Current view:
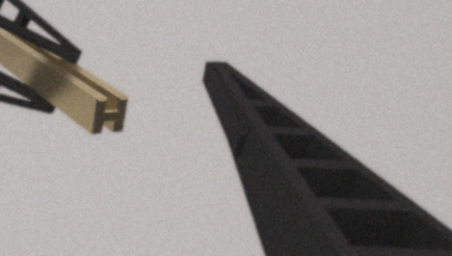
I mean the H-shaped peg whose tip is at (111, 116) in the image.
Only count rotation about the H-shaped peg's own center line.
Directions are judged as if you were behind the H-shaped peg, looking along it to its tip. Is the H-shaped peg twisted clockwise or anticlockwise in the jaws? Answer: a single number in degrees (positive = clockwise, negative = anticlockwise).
21
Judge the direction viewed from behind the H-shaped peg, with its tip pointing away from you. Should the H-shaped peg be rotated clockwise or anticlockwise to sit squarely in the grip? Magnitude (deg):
21° anticlockwise
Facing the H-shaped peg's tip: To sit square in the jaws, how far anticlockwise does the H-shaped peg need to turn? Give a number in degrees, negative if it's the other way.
-21
